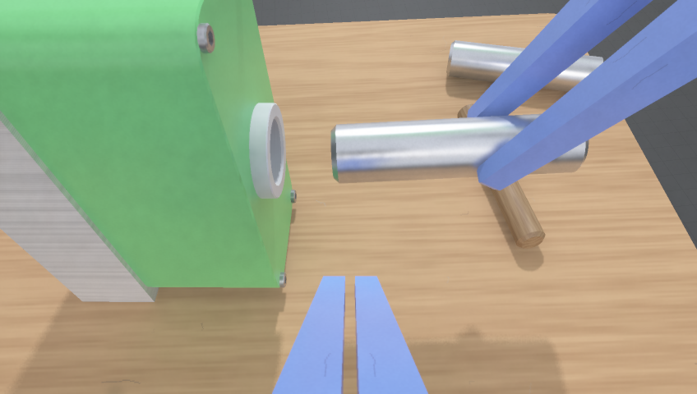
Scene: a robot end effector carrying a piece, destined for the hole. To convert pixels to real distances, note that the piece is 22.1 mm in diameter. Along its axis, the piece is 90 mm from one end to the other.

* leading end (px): (332, 154)
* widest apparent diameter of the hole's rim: 64 px
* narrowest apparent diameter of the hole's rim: 13 px
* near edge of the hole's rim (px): (270, 151)
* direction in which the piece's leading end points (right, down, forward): [-1.00, 0.05, 0.03]
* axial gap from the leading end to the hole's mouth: 20.1 mm
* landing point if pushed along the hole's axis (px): (279, 154)
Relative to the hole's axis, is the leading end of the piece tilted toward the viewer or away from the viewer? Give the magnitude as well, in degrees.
toward, 1.1 deg
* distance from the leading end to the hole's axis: 3.8 mm
